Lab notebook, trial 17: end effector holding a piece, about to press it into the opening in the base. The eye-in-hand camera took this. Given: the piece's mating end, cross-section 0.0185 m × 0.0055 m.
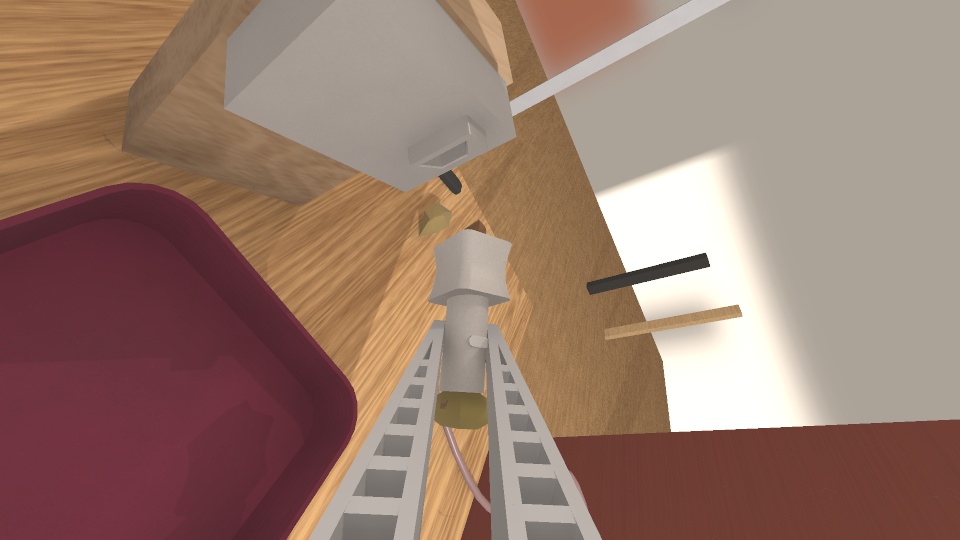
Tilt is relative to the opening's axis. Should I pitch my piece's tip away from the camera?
No.
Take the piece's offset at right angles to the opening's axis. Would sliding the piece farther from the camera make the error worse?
Yes
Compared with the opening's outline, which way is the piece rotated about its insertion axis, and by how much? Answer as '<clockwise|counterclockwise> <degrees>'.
counterclockwise 23
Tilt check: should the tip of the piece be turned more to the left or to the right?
left
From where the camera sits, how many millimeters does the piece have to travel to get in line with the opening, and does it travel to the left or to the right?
5.4 mm, to the left
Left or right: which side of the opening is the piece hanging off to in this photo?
right
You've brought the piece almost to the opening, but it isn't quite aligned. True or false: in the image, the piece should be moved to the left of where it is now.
True
